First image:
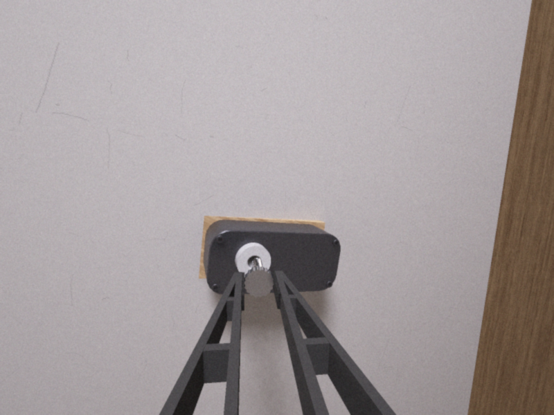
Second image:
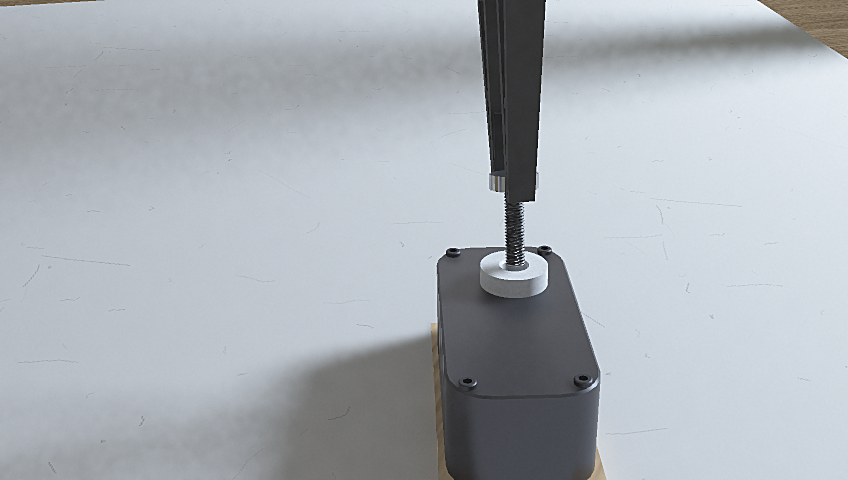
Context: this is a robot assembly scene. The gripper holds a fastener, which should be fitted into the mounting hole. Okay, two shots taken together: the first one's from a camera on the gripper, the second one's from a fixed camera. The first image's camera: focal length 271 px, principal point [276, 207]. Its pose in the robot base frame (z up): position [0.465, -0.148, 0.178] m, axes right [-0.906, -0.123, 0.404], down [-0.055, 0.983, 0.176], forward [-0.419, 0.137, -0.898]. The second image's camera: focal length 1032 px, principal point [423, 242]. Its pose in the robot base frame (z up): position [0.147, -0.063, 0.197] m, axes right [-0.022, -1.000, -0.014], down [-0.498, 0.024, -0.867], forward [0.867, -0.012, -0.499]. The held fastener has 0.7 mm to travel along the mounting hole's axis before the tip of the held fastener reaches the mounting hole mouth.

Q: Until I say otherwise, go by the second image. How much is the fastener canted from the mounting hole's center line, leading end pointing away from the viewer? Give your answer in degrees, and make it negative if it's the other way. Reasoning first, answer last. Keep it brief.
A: If it were straight, the fastener would be seen about 64° from end-on
It's seen about 76° from end-on
Its tail end leans 76 - 64 = 12° away from the viewer, so its leading end points toward the viewer
So: -12
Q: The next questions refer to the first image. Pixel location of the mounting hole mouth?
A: [254, 262]
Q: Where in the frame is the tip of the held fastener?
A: [256, 262]
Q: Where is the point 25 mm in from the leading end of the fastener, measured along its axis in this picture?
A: [258, 281]
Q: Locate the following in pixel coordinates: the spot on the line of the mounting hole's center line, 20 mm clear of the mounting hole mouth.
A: [264, 276]
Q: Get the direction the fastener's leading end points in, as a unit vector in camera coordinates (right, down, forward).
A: [-0.11, -0.17, 0.98]
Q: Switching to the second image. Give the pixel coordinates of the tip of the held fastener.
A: [515, 264]
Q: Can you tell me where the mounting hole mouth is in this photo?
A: [514, 264]
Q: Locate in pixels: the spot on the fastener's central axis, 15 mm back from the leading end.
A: [514, 214]
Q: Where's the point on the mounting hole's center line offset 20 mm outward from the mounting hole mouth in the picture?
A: [515, 202]
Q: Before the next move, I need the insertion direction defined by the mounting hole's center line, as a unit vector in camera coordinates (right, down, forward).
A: [0.02, 0.91, 0.42]
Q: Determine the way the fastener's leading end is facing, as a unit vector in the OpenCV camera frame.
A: [0.04, 0.98, 0.22]
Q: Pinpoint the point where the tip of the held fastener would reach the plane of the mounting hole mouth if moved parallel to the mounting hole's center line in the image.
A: [515, 266]
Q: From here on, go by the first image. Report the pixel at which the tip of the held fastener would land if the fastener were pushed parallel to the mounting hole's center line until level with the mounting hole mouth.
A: [256, 262]
